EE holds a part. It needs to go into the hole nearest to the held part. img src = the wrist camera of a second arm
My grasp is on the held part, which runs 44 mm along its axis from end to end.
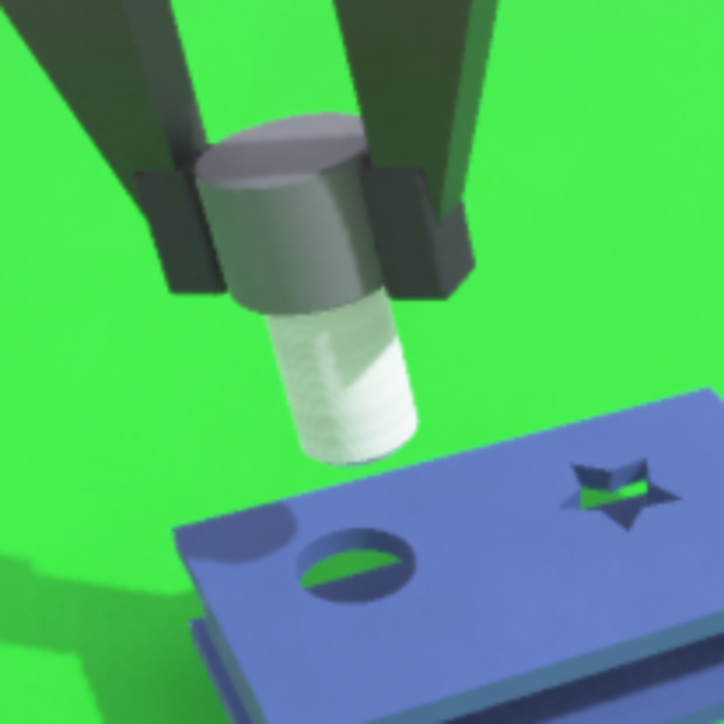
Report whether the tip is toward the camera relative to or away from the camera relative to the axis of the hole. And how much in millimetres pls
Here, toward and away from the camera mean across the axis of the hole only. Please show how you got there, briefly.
Tip at (361, 443), hole at (355, 564)
Gap along the axis ≈ 18.6 mm
Pushed straight in, it lands at (370, 545)
Its miss has a component of 18.2 px away from the camera
Scale that way ≈ 4.04 px/mm
Offset = 18.2 / 4.04 = 4.5 mm
Answer: 4.5 mm away
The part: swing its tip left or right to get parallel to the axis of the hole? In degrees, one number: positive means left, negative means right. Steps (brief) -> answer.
Tip at (361, 443)
30 mm back along its center line: (312, 250)
If it were straight, that would be at (345, 254)
The difference has a component of 32.4 px left
At about 7.54 px/mm, that's 32.4 / 7.54 = 4.3 mm
Its top leans asin(4.3 / 30) = 8° that way, so its tip points right
Answer: 8
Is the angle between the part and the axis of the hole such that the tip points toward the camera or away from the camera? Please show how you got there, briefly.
If it were straight, the part would be seen about 56° from end-on
It's seen about 61° from end-on
Its top leans 61 - 56 = 5° away from the camera, so its tip points toward the camera
Answer: toward
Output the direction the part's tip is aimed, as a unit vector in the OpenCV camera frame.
[0.15, 0.79, 0.59]
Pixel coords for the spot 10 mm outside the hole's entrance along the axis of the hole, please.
(350, 510)
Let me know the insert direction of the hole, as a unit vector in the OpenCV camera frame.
[0.00, 0.76, 0.65]
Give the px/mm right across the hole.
6.7
